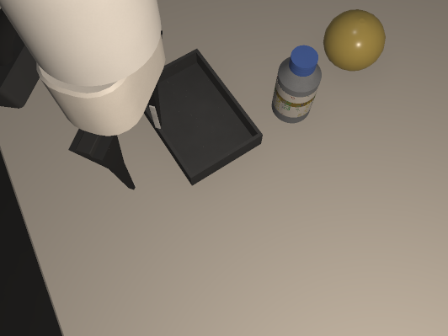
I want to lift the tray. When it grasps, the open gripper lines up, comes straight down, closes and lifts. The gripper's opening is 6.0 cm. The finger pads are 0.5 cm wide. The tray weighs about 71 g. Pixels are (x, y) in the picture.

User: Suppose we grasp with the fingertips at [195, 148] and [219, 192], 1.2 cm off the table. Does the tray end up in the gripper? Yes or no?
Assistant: Yes
